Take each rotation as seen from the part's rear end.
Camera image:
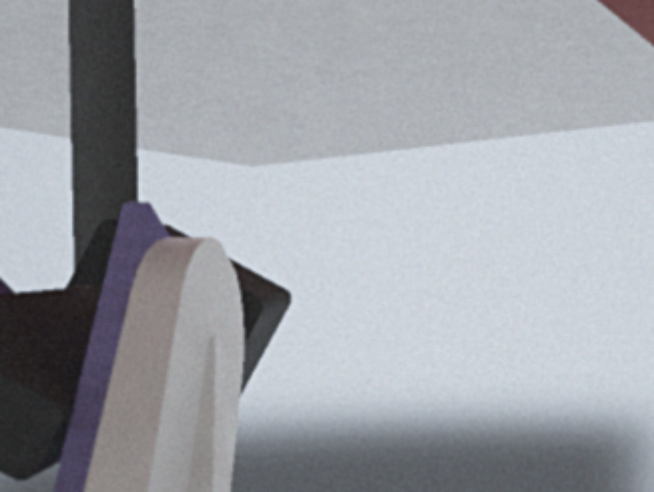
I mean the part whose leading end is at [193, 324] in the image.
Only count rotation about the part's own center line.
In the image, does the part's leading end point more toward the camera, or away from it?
Away

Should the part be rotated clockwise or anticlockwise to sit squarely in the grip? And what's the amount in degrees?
30° anticlockwise
